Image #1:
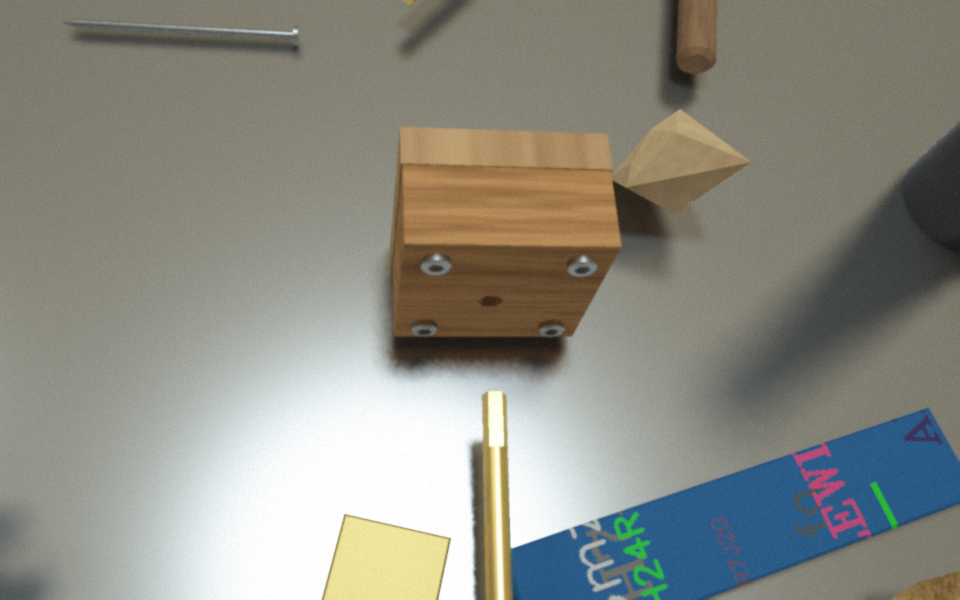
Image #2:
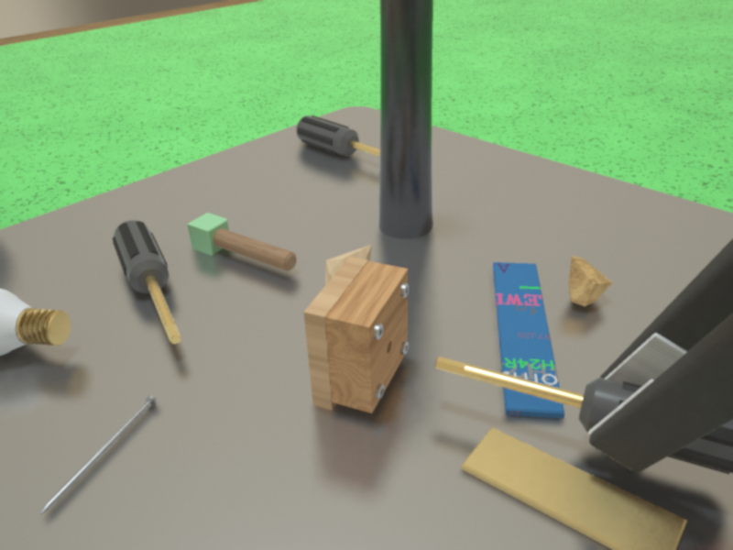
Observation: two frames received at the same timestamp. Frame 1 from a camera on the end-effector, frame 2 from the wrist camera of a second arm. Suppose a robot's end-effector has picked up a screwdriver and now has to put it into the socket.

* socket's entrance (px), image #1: [490, 301]
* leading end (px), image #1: [494, 393]
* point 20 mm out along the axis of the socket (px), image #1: [497, 405]
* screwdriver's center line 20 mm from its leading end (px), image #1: [497, 507]
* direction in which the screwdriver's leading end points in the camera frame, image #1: [-0.02, -0.90, 0.44]
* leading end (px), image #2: [437, 362]
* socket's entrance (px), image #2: [389, 347]
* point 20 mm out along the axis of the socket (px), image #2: [445, 360]
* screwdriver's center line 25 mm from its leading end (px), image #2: [510, 382]
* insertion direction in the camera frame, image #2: [-0.92, -0.19, 0.34]
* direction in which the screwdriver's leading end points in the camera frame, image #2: [-0.91, -0.21, 0.37]
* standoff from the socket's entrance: 17 mm
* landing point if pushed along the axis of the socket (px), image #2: [389, 350]
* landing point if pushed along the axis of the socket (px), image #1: [488, 304]
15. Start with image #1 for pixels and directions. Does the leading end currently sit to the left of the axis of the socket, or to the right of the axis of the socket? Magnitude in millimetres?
0 mm
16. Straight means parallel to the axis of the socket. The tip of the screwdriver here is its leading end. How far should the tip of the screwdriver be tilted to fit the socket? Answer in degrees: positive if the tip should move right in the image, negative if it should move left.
-2.2°
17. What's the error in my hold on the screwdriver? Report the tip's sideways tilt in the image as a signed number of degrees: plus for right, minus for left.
2.2°
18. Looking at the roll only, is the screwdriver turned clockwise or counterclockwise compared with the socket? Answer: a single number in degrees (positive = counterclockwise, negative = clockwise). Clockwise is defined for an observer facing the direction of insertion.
2.8
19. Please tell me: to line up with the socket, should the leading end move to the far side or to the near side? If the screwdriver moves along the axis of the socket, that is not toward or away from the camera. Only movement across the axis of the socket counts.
near side
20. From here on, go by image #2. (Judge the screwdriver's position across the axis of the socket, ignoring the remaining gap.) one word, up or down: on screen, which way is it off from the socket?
down
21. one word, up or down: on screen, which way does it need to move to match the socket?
up
